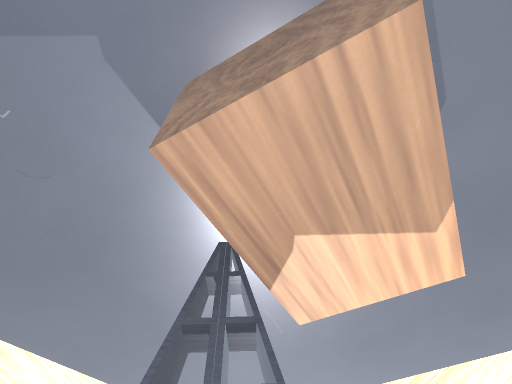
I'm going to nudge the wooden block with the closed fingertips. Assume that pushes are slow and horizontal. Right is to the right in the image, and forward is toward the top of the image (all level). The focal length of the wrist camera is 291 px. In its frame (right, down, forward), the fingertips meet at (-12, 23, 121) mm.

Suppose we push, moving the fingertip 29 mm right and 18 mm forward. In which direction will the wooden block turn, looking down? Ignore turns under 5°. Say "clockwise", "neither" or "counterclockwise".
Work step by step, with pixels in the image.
The push goes from (226, 246) to (300, 212).
In the image, it goes mostly right.
The center of mass is at (319, 176). Projected to the push's height, it's at (316, 168).
The push's line passes below the center of mass.
Pushing right, below the center of mass, turns it counterclockwise.
Answer: counterclockwise

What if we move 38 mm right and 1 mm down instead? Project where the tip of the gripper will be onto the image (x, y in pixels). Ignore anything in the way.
(317, 243)

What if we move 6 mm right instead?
(241, 246)

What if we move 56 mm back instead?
(233, 319)

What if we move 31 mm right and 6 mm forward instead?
(302, 235)
